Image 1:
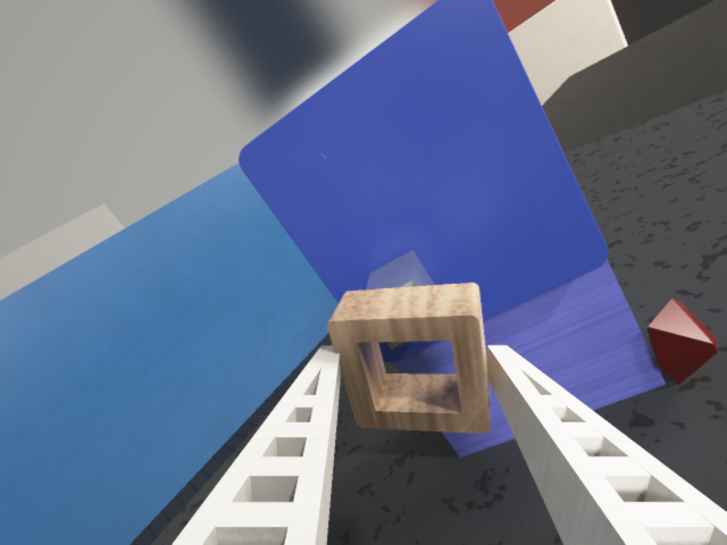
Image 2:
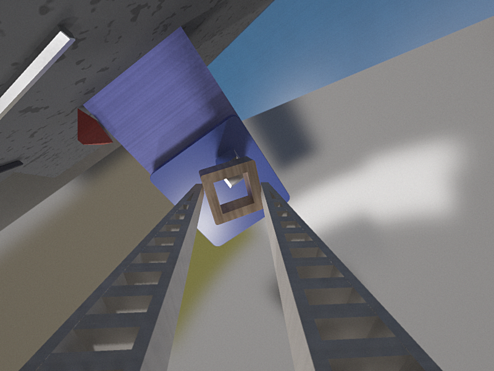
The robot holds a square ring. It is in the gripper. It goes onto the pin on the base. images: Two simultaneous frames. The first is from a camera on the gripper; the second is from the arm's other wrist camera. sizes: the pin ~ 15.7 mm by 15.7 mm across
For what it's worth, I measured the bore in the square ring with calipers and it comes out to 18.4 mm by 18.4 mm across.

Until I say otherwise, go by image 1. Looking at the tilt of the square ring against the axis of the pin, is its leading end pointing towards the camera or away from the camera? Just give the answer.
towards
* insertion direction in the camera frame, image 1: [0.11, -0.39, 0.91]
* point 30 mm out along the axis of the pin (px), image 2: (240, 194)

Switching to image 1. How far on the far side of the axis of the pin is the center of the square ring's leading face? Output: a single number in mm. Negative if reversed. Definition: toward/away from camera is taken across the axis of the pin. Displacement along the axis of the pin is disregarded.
-2.4

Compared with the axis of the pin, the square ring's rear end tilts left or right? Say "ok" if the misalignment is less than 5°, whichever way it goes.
left
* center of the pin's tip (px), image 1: (401, 320)
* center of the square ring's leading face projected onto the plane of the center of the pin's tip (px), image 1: (417, 313)

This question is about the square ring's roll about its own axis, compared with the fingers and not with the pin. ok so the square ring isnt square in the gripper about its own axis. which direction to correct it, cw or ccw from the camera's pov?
cw

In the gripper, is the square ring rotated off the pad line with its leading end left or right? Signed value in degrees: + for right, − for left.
+14

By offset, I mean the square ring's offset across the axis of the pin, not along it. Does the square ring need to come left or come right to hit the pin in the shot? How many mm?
Left, 4.0 mm

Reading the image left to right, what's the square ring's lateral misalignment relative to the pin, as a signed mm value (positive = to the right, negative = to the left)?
+4.0 mm
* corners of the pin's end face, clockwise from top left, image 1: (370, 313), (409, 293), (432, 328), (394, 346)
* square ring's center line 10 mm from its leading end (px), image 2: (234, 192)
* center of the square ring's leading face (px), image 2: (229, 186)
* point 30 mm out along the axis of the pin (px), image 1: (397, 398)

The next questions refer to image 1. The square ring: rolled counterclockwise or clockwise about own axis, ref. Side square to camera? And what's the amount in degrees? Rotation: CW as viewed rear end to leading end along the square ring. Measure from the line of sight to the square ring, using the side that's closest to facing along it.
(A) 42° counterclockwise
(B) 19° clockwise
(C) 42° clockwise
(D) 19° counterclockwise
D
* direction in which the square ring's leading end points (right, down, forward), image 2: [-0.28, -0.29, 0.92]
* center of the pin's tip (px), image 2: (233, 173)
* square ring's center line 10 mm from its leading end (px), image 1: (411, 372)
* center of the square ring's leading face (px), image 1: (417, 342)
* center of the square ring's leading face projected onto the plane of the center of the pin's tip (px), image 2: (227, 177)

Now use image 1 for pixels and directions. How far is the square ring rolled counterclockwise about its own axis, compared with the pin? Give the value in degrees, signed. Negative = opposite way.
-21

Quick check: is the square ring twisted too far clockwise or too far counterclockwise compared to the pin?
clockwise
